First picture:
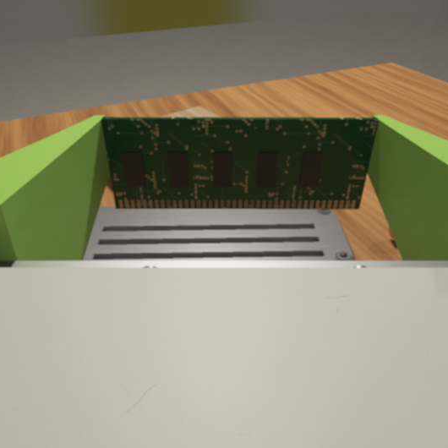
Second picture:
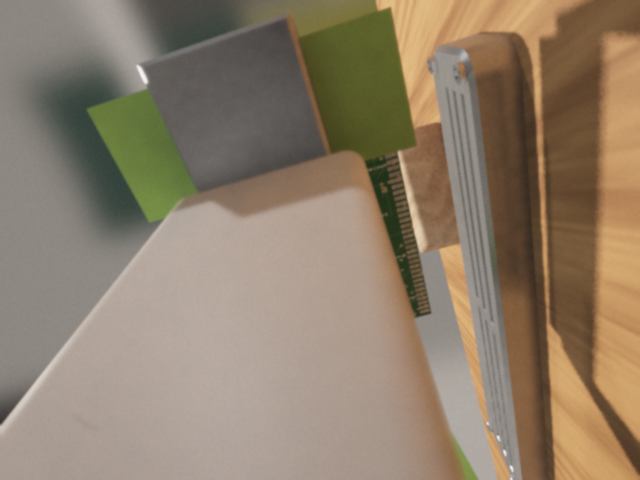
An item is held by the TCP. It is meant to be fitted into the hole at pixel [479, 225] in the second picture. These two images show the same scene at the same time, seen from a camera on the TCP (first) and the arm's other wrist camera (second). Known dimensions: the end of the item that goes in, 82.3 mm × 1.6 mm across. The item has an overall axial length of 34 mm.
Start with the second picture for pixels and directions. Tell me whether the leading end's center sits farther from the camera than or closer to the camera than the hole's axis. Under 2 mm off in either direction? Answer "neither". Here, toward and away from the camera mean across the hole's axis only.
closer
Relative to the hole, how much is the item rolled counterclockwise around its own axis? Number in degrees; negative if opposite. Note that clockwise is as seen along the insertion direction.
-1
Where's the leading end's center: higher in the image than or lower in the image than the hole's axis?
higher
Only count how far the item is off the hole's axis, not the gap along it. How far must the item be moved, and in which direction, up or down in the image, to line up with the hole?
9.1 mm down
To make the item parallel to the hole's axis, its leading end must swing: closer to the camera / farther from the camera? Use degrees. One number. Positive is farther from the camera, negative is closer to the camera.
-3
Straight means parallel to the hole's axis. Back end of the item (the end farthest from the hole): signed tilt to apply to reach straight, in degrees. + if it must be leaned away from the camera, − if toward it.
3°
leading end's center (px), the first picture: (237, 207)
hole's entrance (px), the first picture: (208, 254)
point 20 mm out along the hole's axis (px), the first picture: (207, 210)
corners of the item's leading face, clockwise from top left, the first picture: (122, 206), (352, 206), (353, 209), (121, 209)
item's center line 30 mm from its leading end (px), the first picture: (239, 130)
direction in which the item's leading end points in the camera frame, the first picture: [0.00, 0.85, 0.52]
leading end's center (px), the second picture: (410, 213)
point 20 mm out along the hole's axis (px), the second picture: (417, 241)
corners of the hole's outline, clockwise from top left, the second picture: (461, 100), (464, 101), (493, 322), (490, 318)
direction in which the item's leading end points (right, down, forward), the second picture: [0.96, -0.28, -0.08]
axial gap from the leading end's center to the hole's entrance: 20.4 mm
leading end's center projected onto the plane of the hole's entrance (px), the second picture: (475, 196)
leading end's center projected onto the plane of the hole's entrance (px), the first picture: (236, 253)
